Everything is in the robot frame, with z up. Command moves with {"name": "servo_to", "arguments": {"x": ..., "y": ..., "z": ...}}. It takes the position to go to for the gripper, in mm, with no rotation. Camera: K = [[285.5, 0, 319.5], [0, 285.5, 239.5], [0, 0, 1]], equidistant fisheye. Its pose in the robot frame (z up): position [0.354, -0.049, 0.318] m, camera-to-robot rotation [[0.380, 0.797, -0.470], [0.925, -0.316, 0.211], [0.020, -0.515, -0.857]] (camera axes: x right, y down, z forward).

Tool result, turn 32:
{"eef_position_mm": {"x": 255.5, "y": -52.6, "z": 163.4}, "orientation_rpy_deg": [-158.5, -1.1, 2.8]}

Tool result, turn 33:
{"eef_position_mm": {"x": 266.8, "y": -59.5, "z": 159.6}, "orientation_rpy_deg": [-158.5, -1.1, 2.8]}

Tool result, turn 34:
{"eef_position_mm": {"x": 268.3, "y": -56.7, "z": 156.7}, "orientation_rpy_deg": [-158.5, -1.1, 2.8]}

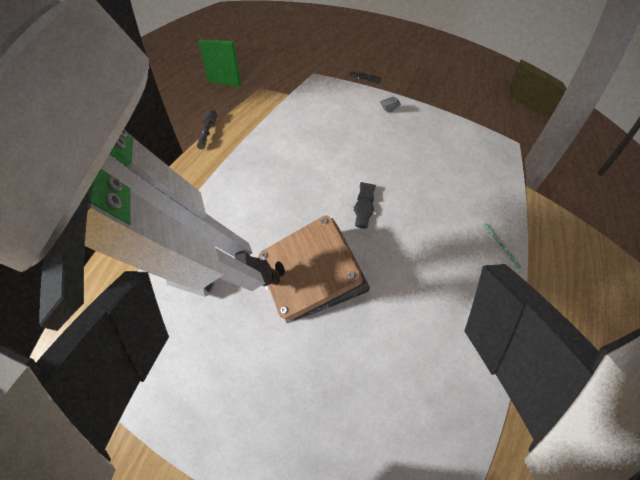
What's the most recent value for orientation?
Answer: [-158.5, -1.1, 2.8]

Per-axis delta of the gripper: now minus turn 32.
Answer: {"x": 12.8, "y": -4.1, "z": -6.7}

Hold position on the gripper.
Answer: {"name": "servo_to", "arguments": {"x": 268.3, "y": -56.7, "z": 156.7}}
